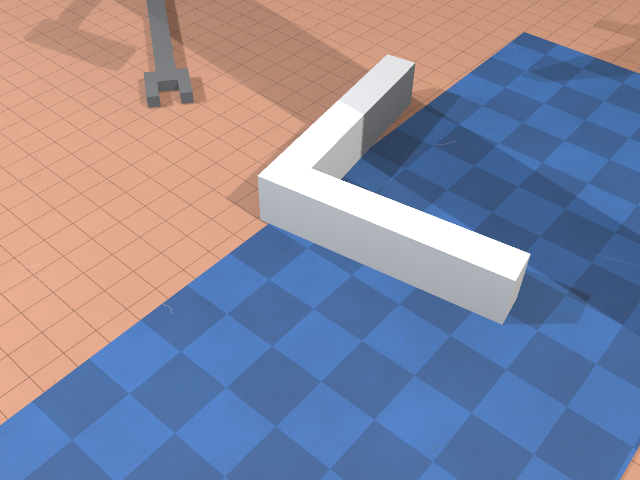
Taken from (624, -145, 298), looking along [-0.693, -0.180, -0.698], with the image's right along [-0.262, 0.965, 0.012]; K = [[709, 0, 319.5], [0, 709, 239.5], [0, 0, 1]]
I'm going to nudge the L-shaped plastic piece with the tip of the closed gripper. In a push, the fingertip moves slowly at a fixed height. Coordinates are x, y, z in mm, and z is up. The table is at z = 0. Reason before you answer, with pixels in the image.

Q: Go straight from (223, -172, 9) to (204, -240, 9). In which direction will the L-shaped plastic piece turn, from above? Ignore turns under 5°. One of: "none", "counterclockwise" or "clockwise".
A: Center of mass: (367, 179)
Path: (429, 142) to (339, 110)
Looking along the push, its line passes 67 mm right of the center of mass.
Pushing on the right turns it counterclockwise.
Answer: counterclockwise
